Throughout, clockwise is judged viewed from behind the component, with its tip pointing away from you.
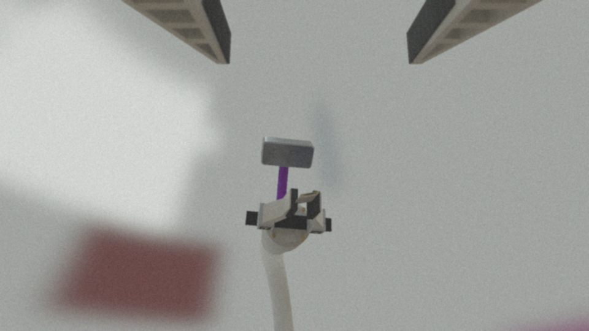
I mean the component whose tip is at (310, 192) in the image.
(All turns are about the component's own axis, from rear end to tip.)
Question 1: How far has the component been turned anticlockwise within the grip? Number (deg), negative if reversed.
-16
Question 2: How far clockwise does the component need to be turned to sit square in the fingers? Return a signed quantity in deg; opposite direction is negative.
-16
